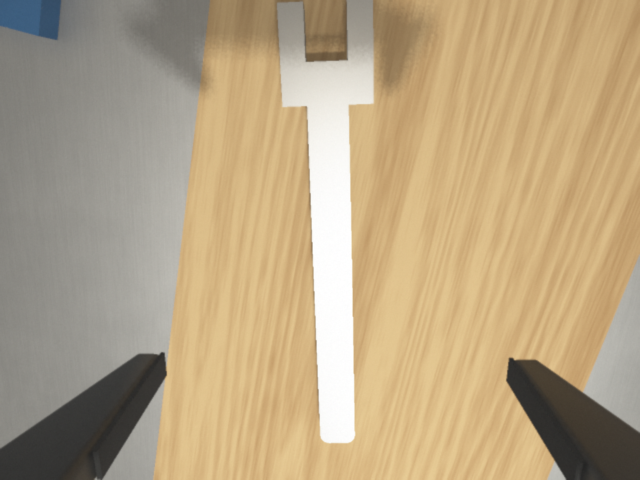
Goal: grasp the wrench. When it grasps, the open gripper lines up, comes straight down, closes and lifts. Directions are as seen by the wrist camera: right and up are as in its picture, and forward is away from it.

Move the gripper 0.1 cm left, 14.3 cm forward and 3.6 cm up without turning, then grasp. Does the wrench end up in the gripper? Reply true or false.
true
